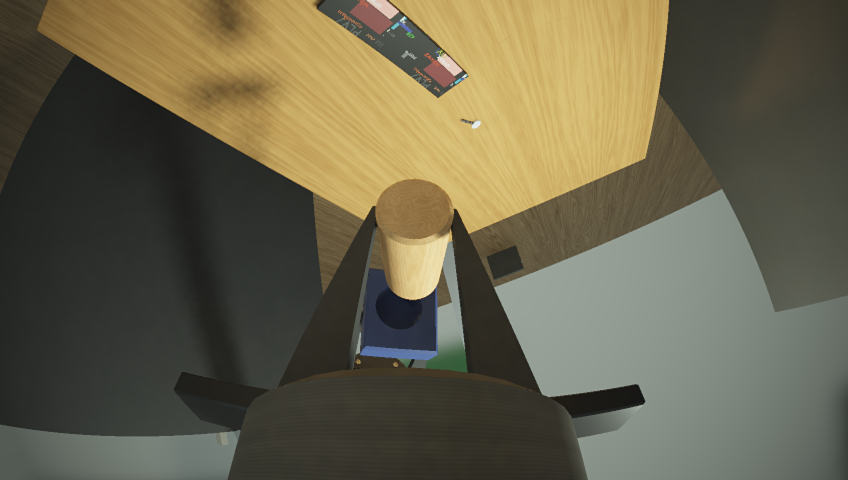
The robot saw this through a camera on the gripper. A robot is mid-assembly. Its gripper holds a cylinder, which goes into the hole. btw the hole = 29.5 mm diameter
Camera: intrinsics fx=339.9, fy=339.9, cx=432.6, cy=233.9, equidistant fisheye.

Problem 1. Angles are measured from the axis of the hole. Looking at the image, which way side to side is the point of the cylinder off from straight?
Right
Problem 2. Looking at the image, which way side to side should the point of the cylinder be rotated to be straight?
Left
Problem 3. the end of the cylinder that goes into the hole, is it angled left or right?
right
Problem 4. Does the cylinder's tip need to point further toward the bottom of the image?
Yes
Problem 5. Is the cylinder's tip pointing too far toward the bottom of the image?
No
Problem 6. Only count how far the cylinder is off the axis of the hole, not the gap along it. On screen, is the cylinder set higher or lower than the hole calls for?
higher
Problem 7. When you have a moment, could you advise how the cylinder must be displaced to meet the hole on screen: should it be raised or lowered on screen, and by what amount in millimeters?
Lowered, 8.1 mm
